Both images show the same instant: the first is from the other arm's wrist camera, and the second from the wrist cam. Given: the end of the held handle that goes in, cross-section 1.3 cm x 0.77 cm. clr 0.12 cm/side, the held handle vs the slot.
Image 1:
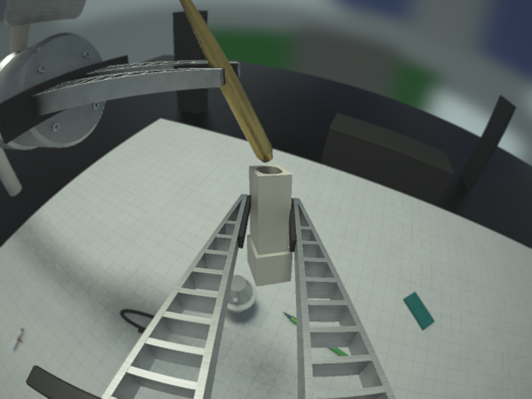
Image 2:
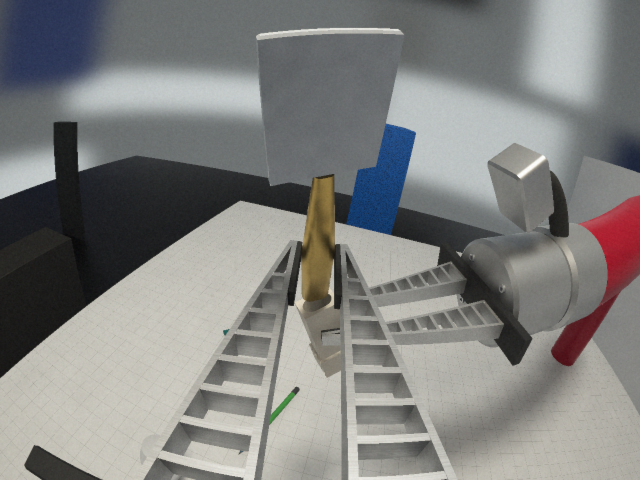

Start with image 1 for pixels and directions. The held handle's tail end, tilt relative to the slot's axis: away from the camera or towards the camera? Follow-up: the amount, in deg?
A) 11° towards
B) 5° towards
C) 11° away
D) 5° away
A
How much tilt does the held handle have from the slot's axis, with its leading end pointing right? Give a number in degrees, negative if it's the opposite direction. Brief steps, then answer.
Leading end at x=267, y=158
50 mm back along its center line: x=213, y=52
If it were straight, that would be at x=268, y=43
The difference has a component of 53.0 px left
At about 2.5 px/mm, that's 53.0 / 2.5 = 21.2 mm
Its tail end leans asin(21.2 / 50) = 25° that way, so its leading end points right
Answer: +25
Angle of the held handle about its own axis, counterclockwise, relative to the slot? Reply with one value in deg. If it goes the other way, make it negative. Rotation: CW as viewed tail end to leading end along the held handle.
-10
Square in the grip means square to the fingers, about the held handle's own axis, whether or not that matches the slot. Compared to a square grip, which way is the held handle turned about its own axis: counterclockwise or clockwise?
Counterclockwise
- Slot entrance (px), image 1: x=269, y=169
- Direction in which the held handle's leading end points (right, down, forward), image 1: [0.42, 0.78, 0.46]
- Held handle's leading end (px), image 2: x=314, y=296
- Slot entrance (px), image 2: x=317, y=302
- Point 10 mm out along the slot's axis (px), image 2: x=312, y=287
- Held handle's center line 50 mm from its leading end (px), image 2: x=319, y=239
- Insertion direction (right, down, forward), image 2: [0.23, 0.81, 0.53]
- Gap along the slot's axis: 4.9 mm
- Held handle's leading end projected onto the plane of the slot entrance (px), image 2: x=317, y=303
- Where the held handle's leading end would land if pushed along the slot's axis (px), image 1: x=267, y=169
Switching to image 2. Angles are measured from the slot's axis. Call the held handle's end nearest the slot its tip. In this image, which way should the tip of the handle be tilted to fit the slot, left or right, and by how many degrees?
Right, 9 degrees
